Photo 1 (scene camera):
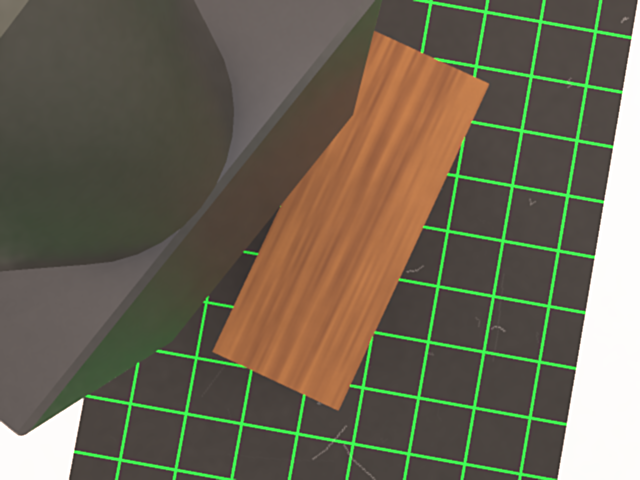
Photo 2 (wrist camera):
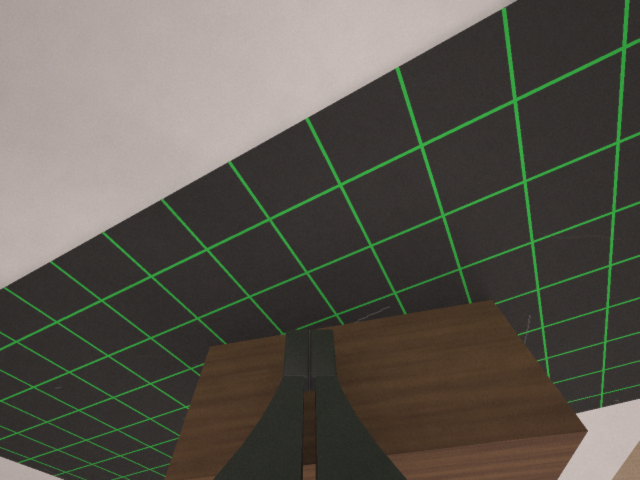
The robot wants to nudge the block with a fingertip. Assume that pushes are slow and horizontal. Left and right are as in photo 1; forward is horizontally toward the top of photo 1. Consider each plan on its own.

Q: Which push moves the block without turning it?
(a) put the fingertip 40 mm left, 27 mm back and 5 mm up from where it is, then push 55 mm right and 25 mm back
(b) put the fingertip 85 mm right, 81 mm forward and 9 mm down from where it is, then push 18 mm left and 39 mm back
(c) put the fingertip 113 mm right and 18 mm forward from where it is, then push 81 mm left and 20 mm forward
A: (b)

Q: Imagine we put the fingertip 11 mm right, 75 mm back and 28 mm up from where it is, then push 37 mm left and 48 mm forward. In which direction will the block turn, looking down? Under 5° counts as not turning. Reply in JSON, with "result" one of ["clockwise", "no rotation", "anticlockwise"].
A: {"result": "clockwise"}

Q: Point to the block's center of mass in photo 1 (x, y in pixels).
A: (346, 221)
